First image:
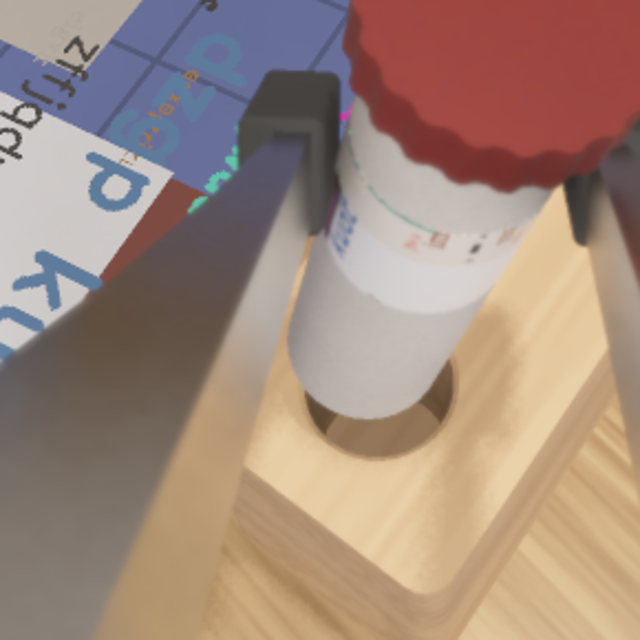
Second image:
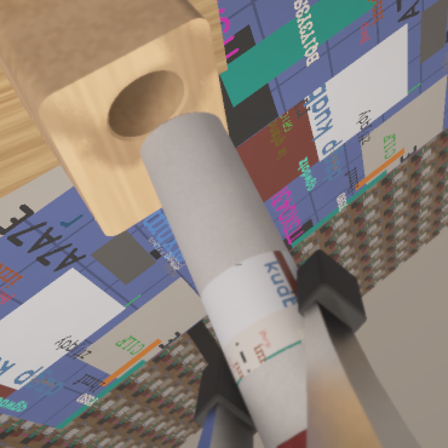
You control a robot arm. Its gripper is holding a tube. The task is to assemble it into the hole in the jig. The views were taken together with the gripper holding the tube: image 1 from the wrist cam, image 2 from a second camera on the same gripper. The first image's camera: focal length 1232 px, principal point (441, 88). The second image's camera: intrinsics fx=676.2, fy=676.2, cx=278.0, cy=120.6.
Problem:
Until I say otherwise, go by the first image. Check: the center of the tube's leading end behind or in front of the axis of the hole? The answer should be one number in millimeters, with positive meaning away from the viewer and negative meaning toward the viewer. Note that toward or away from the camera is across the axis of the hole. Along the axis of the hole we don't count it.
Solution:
0.2

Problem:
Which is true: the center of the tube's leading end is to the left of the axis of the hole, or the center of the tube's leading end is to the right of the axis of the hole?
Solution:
left

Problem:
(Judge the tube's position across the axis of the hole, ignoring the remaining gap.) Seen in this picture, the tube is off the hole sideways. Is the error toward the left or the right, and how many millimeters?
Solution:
Toward the left, 1.7 mm

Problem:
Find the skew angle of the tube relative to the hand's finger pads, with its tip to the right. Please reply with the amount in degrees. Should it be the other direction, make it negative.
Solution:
-11

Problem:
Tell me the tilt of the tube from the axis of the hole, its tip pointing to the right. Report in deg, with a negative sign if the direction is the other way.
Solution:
-11

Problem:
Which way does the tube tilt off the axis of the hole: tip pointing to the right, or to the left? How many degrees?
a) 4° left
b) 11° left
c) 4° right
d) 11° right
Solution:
b

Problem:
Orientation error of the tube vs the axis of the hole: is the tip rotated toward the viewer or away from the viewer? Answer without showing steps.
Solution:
away

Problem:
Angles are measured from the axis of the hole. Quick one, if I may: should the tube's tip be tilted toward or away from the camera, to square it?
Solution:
Toward
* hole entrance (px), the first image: (379, 380)
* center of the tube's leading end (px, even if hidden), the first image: (364, 343)
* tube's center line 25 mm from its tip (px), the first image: (393, 278)
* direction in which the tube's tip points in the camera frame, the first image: [-0.21, 0.51, 0.83]
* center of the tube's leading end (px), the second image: (180, 137)
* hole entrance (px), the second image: (148, 106)
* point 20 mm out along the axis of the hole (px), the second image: (186, 153)
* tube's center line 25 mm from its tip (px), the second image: (217, 214)
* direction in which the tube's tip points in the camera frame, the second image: [-0.43, -0.76, 0.48]
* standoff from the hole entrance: 15.3 mm
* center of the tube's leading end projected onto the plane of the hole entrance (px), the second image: (152, 102)
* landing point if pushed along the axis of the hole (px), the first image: (368, 380)

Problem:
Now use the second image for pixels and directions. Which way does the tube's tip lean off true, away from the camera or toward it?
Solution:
Toward

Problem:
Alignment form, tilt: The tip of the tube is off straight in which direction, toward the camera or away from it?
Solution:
The tip is off straight by 2° toward the camera.
